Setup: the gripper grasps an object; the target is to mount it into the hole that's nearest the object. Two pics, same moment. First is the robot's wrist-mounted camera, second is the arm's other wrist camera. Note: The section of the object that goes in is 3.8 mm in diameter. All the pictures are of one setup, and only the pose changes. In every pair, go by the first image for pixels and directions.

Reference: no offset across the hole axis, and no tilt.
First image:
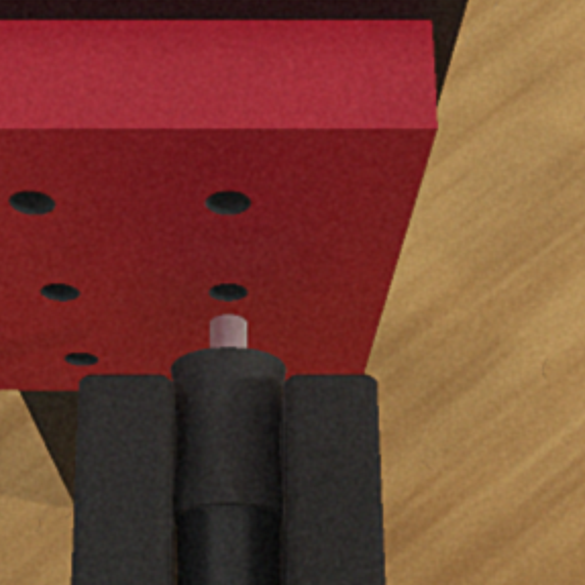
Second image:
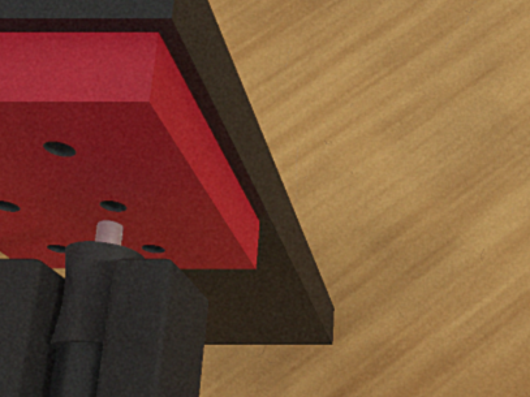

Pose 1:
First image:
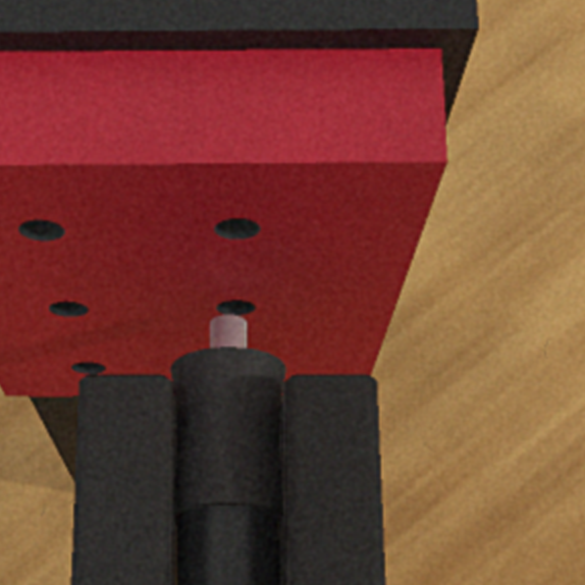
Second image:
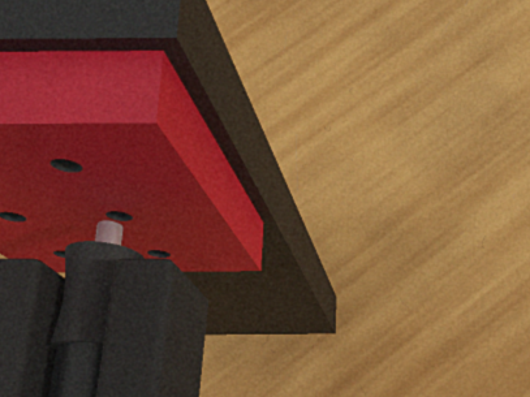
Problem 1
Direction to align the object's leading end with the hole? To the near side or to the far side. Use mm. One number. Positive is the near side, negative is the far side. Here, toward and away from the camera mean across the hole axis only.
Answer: -1.0

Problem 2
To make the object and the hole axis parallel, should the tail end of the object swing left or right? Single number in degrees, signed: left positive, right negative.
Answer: 0
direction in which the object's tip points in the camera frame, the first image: [0.00, -0.96, 0.29]

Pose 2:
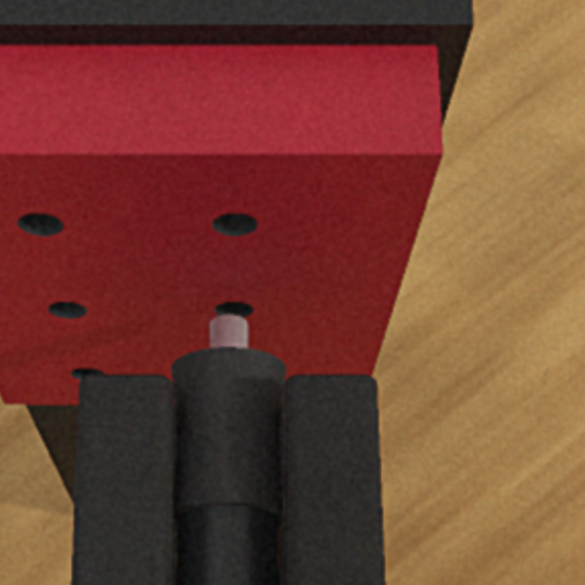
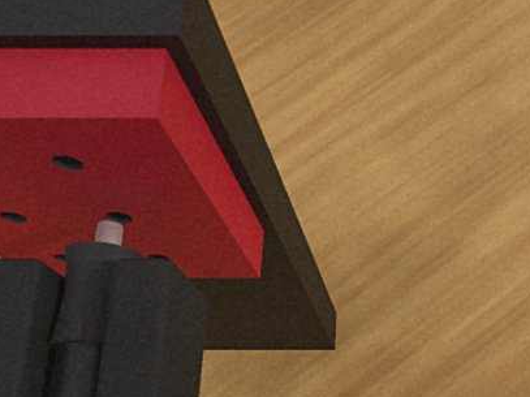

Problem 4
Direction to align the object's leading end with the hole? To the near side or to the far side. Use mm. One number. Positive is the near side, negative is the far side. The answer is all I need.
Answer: -1.4

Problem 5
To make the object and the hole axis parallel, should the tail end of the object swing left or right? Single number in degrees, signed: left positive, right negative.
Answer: 0
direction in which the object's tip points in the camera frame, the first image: [0.00, -0.96, 0.29]
